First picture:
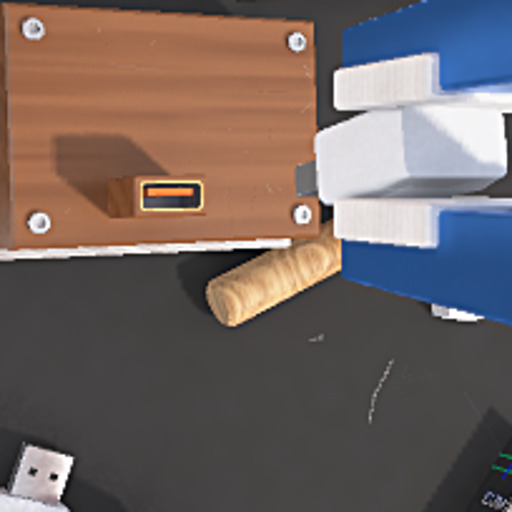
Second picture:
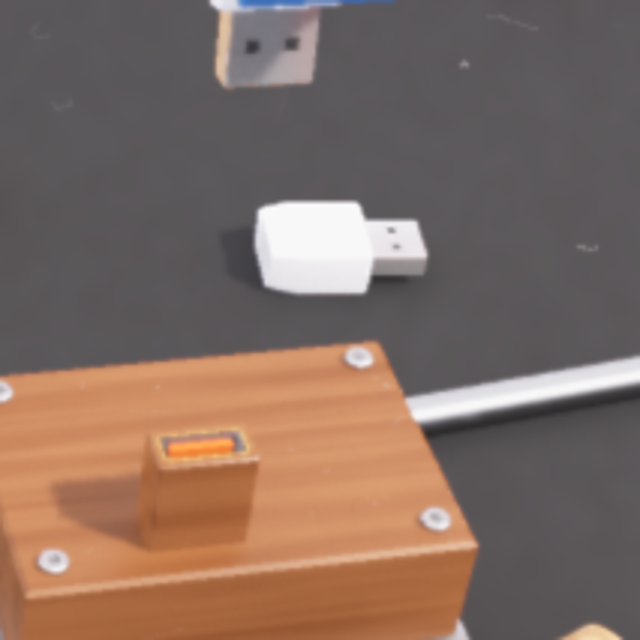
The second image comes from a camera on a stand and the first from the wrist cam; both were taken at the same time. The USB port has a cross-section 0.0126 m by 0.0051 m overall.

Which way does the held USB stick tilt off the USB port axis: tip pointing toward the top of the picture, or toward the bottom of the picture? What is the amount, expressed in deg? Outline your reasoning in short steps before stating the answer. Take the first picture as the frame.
Tip at x=330, y=181
30 mm back along its center line: x=446, y=144
If it were straight, that would be at x=448, y=171
The difference has a component of 26.4 px toward the top of the picture
At about 8.02 px/mm, that's 26.4 / 8.02 = 3.3 mm
Its back end leans asin(3.3 / 30) = 6° that way, so its tip points toward the bottom of the picture
Final answer: 6° down
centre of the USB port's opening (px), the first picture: x=171, y=195
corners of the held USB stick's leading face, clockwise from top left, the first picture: x=293, y=166, x=363, y=167, x=365, y=196, x=295, y=197
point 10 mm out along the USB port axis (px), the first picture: x=190, y=194
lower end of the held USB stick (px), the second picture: x=263, y=78
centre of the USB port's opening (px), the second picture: x=203, y=444
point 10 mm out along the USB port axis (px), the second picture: x=210, y=393
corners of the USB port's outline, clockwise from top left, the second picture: x=158, y=437, x=239, y=429, x=248, y=451, x=167, y=460
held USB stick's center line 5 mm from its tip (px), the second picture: x=267, y=42
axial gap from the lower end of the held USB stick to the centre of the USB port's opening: 63.4 mm
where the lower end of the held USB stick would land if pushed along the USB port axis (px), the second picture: x=210, y=444
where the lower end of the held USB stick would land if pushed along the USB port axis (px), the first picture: x=176, y=195
